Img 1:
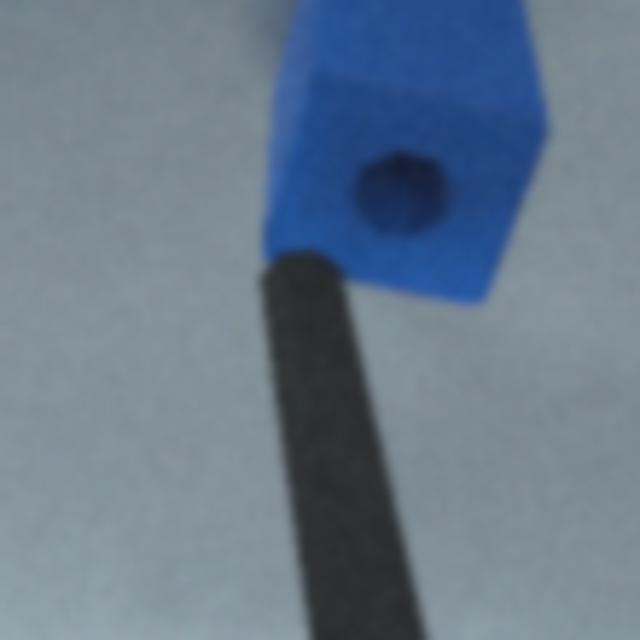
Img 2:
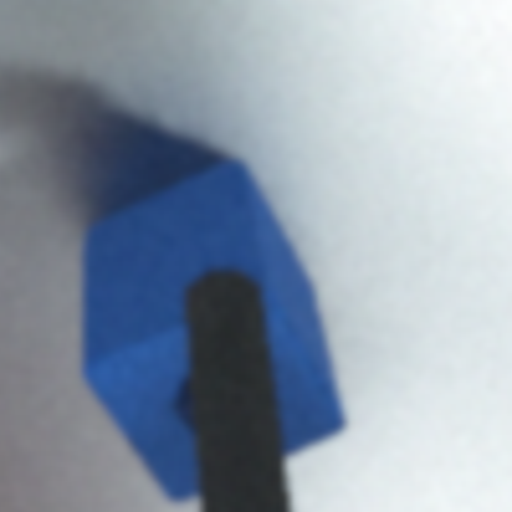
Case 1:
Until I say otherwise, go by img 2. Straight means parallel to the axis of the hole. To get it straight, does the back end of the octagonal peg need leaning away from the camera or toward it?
Toward the camera
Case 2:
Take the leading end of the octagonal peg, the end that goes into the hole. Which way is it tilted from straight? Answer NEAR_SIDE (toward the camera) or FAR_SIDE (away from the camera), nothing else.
NEAR_SIDE
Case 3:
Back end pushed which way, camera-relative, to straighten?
Toward the camera.
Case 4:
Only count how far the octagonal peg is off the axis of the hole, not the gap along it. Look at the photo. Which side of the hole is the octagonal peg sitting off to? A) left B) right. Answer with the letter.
B
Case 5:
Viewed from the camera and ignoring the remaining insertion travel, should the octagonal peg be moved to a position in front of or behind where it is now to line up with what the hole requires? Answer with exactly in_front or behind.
behind
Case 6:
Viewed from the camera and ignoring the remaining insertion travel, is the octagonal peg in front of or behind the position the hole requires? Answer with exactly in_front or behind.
in_front
